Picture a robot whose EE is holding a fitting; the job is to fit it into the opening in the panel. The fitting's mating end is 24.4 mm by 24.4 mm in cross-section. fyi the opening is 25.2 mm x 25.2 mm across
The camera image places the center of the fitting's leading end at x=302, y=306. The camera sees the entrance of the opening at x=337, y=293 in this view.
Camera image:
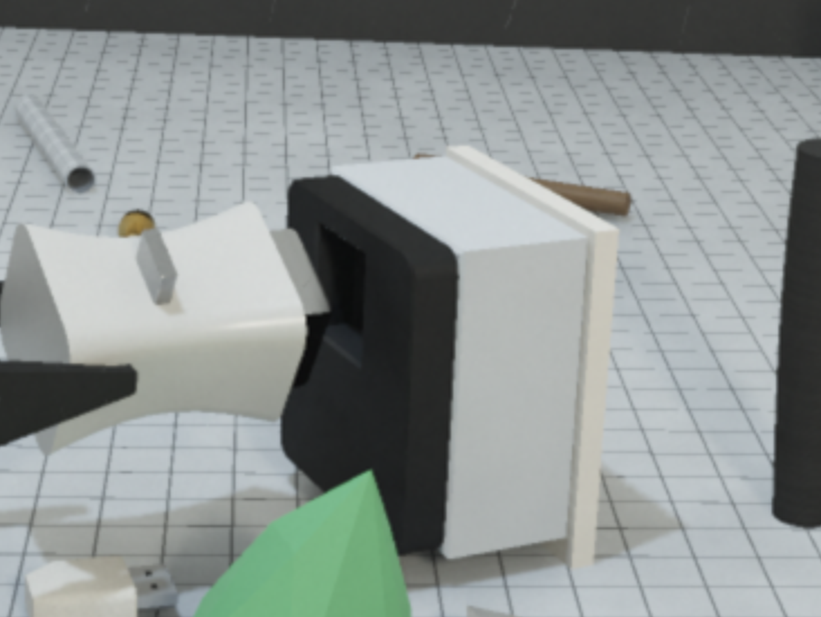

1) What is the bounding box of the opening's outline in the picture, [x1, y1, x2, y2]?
[312, 222, 364, 365]

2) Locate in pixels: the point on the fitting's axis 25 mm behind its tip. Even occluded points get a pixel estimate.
x=193, y=319

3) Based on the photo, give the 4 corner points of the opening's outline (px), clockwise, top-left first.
x=316, y=222, x=364, y=256, x=359, y=365, x=312, y=327

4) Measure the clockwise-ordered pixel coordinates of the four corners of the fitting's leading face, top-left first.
x=296, y=231, x=333, y=310, x=308, y=381, x=272, y=303

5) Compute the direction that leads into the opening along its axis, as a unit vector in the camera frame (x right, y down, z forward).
[0.86, -0.09, 0.50]

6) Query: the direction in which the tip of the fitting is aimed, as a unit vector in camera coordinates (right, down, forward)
[0.86, -0.09, 0.50]

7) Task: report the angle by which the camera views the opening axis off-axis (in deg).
66.2

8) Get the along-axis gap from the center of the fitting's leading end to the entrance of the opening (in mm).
10.8

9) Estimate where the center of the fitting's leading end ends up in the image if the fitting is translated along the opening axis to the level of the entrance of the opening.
x=347, y=301

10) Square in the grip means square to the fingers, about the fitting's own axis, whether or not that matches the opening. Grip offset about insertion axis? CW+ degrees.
+29.2°

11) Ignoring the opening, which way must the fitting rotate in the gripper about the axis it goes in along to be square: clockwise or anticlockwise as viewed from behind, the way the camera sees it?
anticlockwise

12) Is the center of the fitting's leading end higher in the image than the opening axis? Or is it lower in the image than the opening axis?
Lower

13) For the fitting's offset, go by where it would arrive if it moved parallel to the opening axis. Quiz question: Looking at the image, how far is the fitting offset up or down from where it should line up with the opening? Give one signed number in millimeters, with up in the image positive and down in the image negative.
-2.1 mm

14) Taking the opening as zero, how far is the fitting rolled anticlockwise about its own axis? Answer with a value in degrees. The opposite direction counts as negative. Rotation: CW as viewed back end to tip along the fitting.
-29.2

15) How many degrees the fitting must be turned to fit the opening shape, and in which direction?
29.2° counterclockwise

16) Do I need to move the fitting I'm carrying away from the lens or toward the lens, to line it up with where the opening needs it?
I need to move it away from the lens.

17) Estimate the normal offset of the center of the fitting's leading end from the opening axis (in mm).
5.0
